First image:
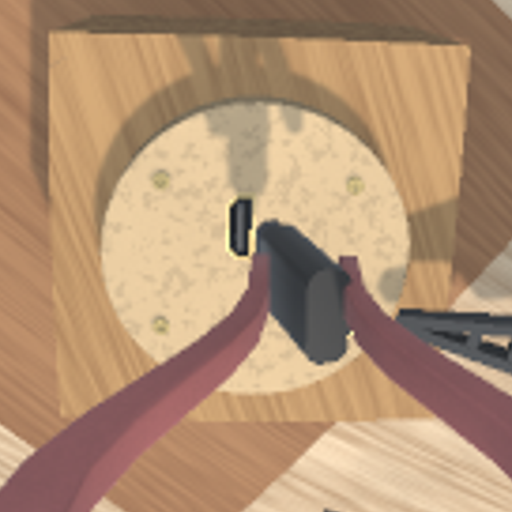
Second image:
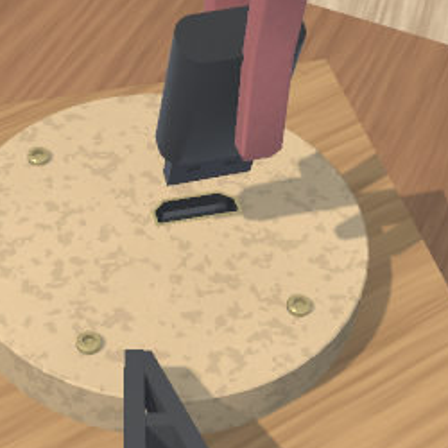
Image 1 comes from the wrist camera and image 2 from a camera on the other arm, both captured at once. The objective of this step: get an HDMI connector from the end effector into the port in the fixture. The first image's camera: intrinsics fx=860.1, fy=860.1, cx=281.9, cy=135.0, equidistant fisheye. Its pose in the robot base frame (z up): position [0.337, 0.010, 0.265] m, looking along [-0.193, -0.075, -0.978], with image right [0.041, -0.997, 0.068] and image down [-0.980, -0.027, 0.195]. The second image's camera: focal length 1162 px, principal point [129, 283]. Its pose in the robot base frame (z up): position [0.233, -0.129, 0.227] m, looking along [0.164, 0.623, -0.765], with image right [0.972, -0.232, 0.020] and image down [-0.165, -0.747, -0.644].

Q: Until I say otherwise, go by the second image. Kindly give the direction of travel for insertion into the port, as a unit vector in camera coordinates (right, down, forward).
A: [-0.02, 0.64, 0.76]
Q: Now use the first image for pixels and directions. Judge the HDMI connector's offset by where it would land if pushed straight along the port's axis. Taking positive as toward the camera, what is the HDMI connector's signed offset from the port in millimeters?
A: -1 mm
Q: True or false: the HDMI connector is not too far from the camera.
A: False
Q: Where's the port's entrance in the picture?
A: [240, 227]
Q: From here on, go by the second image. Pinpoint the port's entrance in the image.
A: [195, 207]
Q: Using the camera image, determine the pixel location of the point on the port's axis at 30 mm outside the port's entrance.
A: [207, 72]
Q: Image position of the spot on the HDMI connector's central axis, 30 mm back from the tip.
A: [234, 56]
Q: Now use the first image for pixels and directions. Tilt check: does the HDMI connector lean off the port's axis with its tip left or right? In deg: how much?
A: Left, 15°
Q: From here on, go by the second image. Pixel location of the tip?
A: [204, 167]
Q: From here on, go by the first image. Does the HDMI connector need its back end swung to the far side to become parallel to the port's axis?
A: No
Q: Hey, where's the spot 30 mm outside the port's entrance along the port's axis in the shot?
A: [243, 274]
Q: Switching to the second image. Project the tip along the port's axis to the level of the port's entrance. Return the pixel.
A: [199, 227]
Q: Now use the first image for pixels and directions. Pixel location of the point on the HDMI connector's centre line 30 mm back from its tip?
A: [316, 305]
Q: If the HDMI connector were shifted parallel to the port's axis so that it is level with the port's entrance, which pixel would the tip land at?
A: [261, 230]
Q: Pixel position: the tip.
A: [264, 251]
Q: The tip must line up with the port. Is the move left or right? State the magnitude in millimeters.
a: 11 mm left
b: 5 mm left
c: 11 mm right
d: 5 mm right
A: b
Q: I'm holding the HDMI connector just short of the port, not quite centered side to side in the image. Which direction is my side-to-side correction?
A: Leftward.
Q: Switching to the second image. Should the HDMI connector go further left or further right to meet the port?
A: left
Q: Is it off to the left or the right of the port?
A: right
